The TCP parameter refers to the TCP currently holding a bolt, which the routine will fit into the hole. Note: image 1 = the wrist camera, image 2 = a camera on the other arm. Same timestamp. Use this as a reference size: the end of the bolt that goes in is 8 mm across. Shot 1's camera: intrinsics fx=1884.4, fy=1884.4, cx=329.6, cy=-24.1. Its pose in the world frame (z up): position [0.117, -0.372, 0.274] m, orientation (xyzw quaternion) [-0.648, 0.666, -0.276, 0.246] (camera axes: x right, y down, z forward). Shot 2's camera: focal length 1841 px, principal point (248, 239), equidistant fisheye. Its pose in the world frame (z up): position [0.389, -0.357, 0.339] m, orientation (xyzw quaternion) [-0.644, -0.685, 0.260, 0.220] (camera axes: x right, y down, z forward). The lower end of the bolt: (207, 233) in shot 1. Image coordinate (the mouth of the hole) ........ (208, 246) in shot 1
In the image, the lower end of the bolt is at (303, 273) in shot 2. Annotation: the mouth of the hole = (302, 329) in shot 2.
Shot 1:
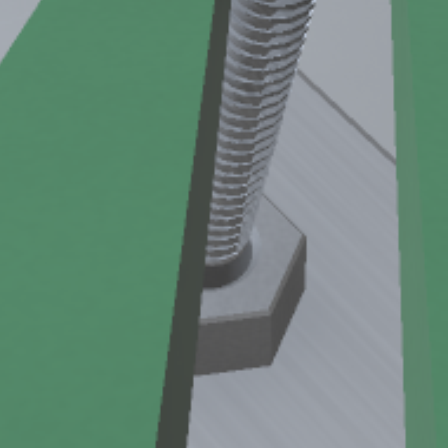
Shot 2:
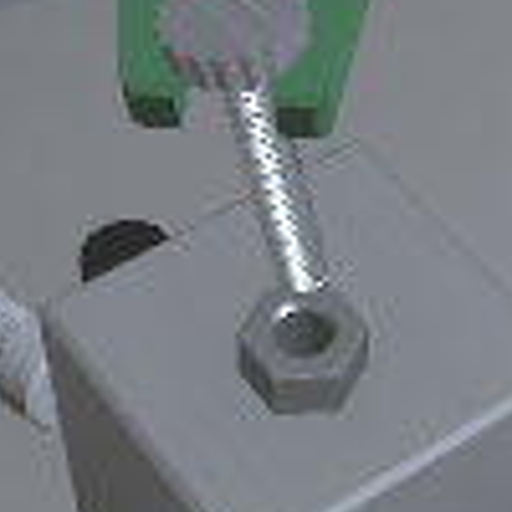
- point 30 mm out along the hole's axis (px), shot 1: (202, 44)
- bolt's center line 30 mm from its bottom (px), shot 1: (260, 22)
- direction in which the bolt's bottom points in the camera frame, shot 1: [-0.19, 0.68, 0.71]
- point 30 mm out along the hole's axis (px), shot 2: (300, 196)
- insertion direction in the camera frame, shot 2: [0.03, 0.64, 0.77]
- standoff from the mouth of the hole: 8.0 mm
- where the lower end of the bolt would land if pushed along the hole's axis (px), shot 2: (303, 307)
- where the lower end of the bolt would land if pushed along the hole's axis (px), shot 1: (208, 282)

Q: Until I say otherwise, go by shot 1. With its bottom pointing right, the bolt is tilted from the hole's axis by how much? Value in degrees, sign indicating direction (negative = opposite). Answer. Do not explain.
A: -9

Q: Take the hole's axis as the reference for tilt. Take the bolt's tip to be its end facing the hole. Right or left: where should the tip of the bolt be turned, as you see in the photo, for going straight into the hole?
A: right

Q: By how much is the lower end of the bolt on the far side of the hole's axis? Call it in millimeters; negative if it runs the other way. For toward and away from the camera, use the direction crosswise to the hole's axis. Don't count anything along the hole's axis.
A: -4.2

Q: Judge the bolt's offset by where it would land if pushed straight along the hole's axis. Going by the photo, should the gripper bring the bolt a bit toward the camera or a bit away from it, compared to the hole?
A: A bit away from the camera, 4.2 mm.

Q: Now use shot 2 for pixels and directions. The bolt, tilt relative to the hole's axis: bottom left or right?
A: right
